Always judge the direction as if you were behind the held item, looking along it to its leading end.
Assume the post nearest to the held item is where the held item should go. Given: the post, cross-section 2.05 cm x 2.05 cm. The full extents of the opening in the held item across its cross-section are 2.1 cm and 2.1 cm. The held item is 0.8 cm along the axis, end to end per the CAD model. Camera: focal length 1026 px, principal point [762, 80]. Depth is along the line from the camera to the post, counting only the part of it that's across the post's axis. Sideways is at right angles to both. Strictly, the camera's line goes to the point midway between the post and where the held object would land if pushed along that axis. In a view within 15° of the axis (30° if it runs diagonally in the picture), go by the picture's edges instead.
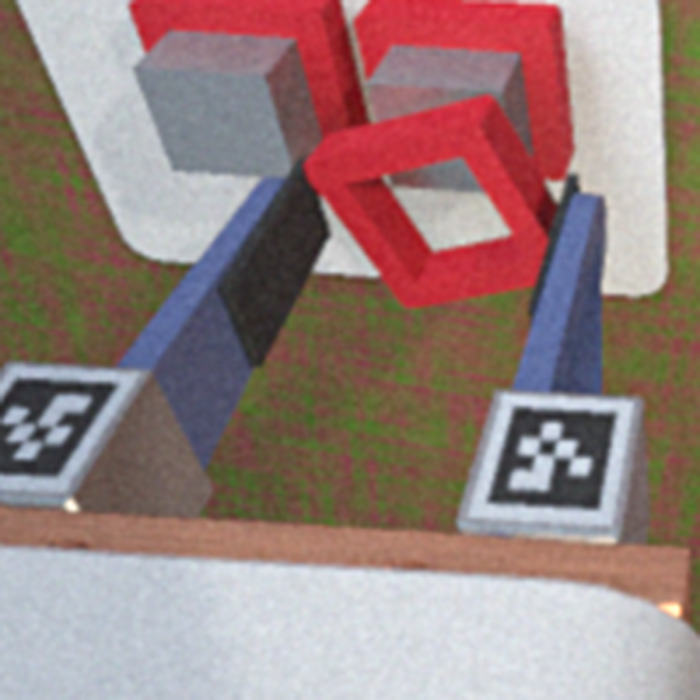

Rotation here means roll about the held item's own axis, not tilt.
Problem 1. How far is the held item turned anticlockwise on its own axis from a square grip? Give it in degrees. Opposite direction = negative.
22.2

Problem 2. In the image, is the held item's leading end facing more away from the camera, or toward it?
Away
